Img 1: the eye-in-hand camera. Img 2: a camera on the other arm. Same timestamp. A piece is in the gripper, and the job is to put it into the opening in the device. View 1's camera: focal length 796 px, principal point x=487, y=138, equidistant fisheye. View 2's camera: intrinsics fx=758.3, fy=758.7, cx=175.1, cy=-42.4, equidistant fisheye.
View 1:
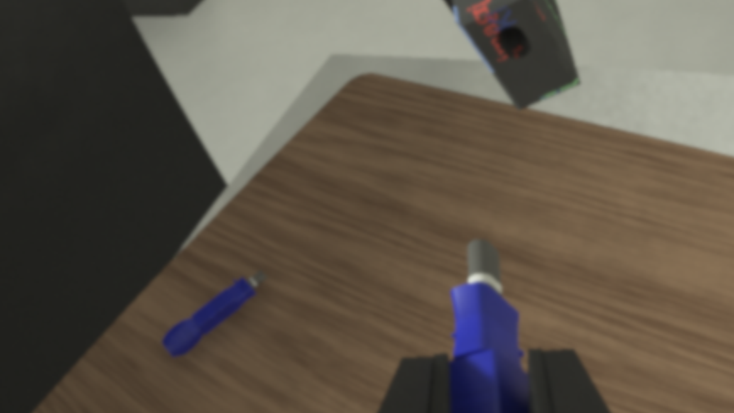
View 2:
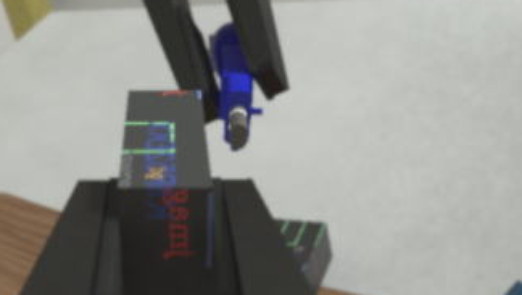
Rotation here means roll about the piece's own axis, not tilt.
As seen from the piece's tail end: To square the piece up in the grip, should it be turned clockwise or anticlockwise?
clockwise
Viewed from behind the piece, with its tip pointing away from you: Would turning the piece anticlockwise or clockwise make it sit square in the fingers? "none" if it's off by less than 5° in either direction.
clockwise
